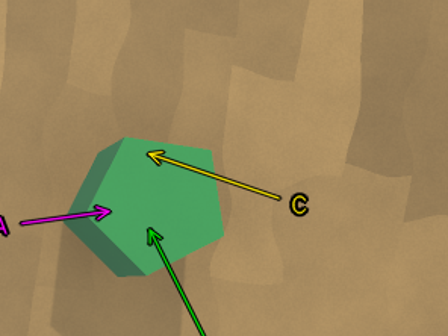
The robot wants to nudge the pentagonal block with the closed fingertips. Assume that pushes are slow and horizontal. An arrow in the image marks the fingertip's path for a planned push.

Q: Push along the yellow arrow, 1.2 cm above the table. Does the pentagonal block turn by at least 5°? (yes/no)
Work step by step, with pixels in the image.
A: The push goes from [279, 198] to [149, 153].
In the image, it goes mostly left.
The center of mass is at [142, 207].
The push's line passes above the center of mass.
Pushing left, above the center of mass, turns it counterclockwise.
Answer: yes
